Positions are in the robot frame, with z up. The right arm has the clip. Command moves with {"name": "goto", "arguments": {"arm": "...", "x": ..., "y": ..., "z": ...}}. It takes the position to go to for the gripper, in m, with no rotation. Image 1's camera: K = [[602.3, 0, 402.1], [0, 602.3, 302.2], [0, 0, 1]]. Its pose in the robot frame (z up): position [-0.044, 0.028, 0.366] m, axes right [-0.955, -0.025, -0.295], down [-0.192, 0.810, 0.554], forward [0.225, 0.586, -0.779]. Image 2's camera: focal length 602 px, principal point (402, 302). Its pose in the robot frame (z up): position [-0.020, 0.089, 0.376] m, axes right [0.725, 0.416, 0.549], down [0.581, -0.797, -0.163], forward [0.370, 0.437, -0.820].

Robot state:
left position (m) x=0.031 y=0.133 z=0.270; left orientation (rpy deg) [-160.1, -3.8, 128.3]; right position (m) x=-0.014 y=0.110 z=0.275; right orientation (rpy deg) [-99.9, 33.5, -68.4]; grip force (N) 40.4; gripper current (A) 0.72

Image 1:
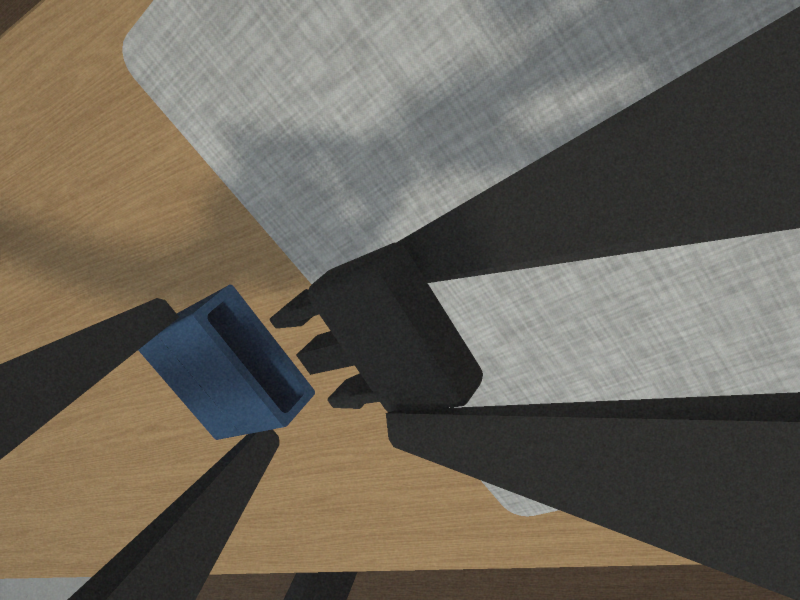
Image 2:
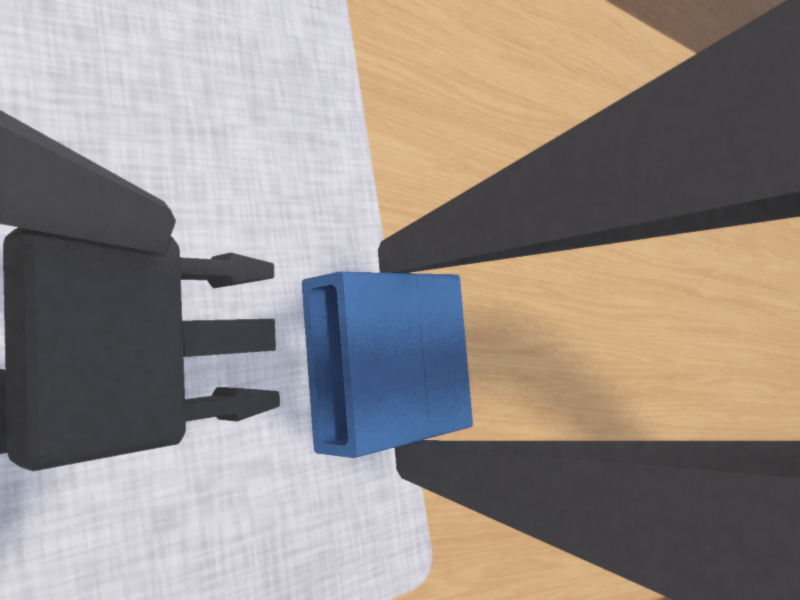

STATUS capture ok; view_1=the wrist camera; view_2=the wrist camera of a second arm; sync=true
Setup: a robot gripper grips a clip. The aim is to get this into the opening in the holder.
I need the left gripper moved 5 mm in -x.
{"name": "goto", "arguments": {"arm": "left", "x": 0.026, "y": 0.133, "z": 0.270}}

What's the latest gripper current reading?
0.72 A

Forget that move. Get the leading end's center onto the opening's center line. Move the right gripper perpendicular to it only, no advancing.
{"name": "goto", "arguments": {"arm": "right", "x": -0.009, "y": 0.105, "z": 0.280}}
